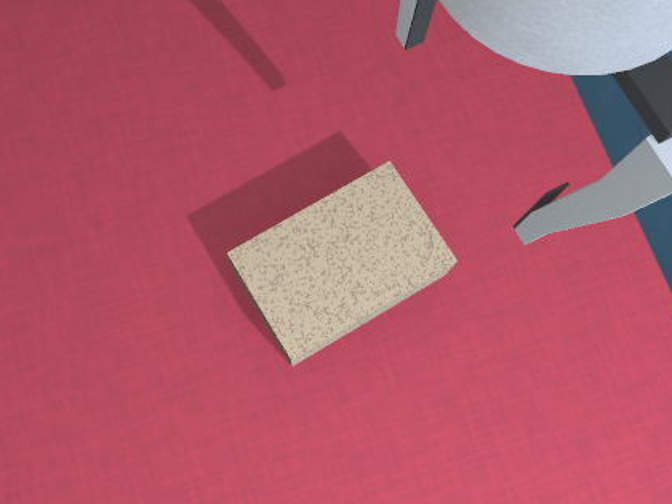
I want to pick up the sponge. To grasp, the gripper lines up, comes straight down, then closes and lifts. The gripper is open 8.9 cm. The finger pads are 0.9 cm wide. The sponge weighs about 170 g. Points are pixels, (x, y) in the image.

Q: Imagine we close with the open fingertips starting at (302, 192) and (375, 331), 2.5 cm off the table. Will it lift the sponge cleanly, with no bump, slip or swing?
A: Yes.
